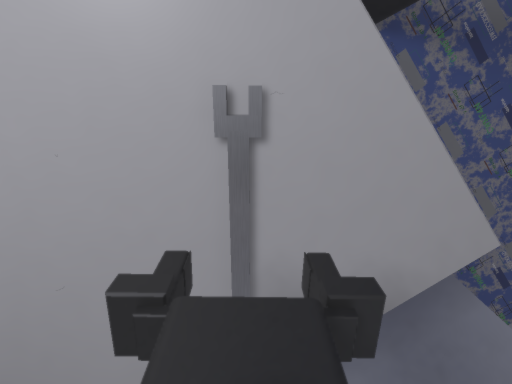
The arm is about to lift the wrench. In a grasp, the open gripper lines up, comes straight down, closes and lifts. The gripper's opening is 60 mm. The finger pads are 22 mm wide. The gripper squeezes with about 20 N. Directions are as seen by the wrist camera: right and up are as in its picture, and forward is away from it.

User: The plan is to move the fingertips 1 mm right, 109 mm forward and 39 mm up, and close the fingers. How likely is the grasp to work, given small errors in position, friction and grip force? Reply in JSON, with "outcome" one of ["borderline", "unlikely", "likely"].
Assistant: {"outcome": "likely"}

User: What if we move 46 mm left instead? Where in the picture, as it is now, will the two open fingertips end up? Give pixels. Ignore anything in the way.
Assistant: (106, 268) and (217, 269)

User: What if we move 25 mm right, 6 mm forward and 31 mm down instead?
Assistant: (238, 321) and (345, 322)
